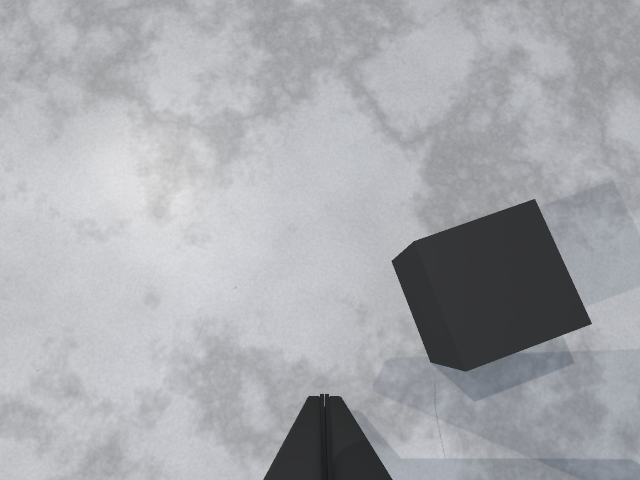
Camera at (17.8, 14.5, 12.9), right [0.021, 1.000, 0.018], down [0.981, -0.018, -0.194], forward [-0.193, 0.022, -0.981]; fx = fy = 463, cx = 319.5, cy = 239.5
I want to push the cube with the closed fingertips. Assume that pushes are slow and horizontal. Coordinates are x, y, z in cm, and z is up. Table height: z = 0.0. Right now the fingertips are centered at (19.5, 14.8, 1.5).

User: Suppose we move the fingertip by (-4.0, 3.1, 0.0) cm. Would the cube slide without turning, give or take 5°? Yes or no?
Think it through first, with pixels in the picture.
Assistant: The push goes from (324, 406) to (443, 236).
In the picture, it goes mostly up.
The center of mass is at (477, 288).
The push's line passes left of the center of mass.
Pushing up, left of the center of mass, turns it clockwise.
Answer: No
